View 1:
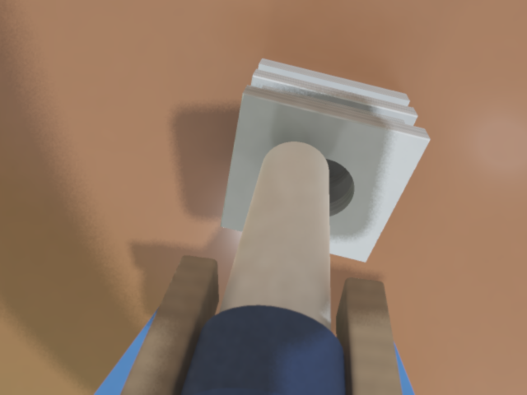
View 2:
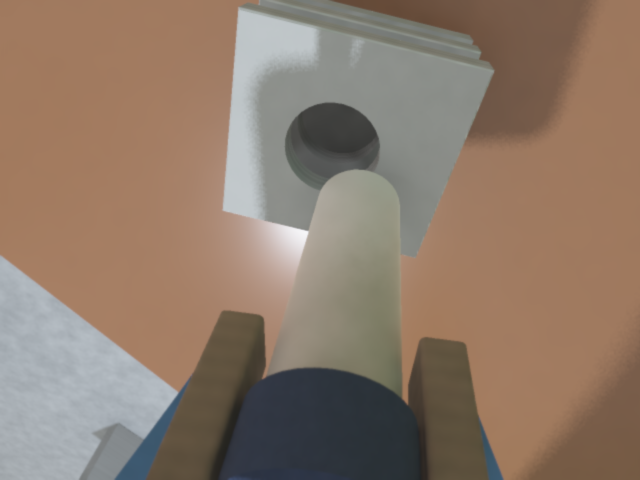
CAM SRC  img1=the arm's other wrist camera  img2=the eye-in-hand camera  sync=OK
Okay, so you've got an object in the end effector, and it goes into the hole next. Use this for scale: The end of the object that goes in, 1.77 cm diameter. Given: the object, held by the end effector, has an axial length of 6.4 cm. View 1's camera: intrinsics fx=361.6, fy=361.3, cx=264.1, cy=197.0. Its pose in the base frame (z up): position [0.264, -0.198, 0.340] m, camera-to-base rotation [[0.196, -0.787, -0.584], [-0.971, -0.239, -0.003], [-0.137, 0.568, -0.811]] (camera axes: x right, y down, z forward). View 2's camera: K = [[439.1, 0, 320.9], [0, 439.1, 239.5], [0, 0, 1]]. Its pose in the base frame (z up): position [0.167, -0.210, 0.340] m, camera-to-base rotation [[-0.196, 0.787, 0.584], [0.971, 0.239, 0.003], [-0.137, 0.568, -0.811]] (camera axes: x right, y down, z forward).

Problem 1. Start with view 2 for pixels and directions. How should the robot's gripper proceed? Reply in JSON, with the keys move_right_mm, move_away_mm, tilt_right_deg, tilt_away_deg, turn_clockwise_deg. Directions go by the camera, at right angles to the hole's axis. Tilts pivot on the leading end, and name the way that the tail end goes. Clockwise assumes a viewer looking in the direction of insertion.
{"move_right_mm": -8.1, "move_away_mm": -8.5, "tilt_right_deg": 0, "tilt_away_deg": 0, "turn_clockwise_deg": 0}
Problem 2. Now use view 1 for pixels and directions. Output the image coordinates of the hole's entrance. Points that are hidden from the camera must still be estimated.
[317, 189]
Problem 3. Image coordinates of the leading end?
[294, 170]
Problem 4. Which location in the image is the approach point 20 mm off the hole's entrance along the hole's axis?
[316, 234]
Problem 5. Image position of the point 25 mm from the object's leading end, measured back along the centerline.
[286, 230]
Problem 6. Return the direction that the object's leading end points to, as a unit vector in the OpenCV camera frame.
[0.14, -0.57, 0.81]
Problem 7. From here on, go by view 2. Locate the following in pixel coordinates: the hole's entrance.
[331, 150]
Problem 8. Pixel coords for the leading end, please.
[358, 204]
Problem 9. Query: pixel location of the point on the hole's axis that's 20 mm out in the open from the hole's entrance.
[318, 194]
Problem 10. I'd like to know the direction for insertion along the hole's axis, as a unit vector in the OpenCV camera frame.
[0.14, -0.57, 0.81]
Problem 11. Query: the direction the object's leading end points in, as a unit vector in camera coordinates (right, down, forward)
[0.14, -0.57, 0.81]
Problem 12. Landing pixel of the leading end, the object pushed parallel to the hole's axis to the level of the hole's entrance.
[360, 191]
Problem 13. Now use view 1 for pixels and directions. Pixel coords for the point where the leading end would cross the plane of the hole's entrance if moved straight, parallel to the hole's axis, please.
[296, 159]
